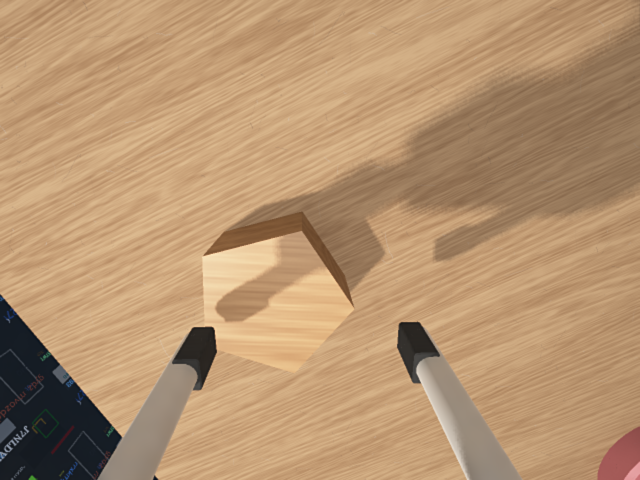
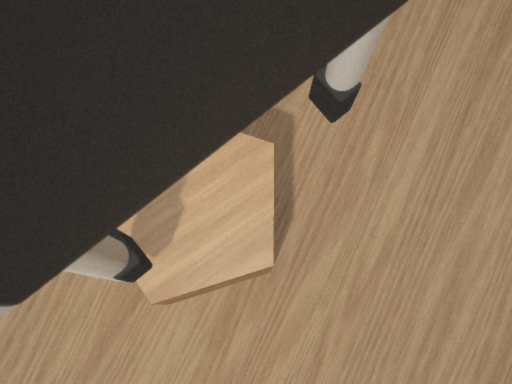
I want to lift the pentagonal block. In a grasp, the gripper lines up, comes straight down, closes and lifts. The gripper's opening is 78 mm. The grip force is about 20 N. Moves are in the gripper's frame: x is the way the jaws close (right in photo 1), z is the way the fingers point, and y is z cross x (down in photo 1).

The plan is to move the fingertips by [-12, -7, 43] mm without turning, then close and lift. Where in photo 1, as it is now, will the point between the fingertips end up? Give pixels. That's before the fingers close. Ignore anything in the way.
[285, 282]

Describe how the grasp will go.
It's held firmly, and lifts cleanly.
